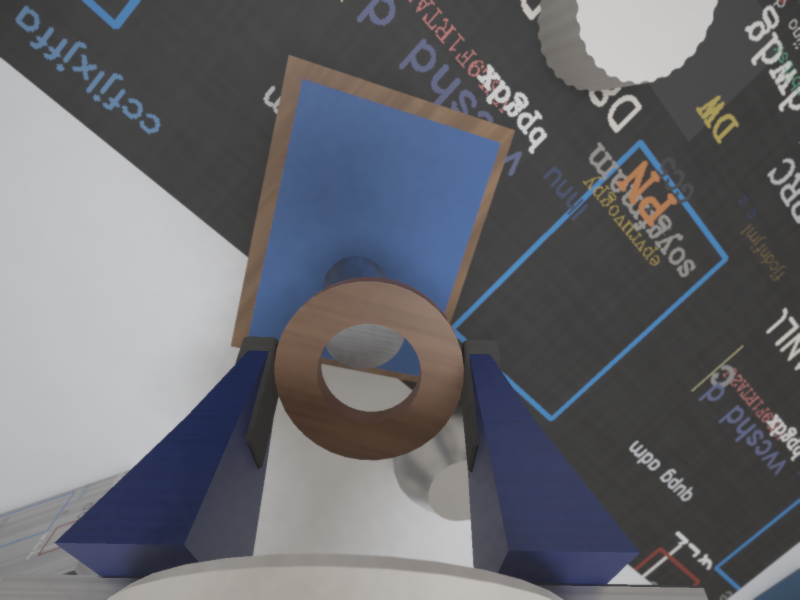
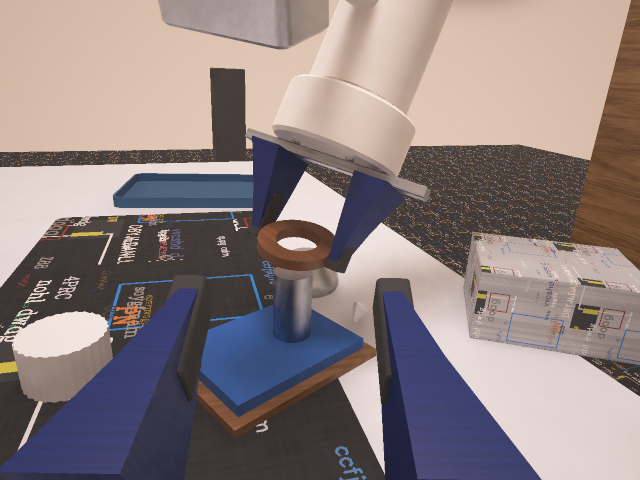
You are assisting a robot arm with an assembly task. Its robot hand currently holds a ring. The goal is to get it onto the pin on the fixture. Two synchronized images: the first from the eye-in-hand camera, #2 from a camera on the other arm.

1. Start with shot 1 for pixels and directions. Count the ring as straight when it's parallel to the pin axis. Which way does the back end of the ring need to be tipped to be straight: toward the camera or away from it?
The back end needs to be tipped away from the camera.

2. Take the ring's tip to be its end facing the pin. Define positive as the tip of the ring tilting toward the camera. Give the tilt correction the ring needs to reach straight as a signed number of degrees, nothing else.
8

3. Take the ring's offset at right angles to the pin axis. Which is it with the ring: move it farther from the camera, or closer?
Move it closer to the camera, 4 mm.

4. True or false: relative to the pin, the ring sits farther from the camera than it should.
True
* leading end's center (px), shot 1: (370, 365)
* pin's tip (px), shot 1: (364, 331)
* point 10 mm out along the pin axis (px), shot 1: (367, 346)
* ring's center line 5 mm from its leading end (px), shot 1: (369, 372)
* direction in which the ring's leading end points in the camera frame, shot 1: [0.01, -0.21, 0.98]
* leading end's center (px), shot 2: (296, 248)
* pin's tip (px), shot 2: (293, 271)
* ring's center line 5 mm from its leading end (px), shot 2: (297, 241)
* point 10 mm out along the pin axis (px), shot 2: (293, 255)
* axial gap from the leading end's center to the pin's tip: 13 mm
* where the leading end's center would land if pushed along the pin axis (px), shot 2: (296, 268)
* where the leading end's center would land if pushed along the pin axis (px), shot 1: (366, 344)

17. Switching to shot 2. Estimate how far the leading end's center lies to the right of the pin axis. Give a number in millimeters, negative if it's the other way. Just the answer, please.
2
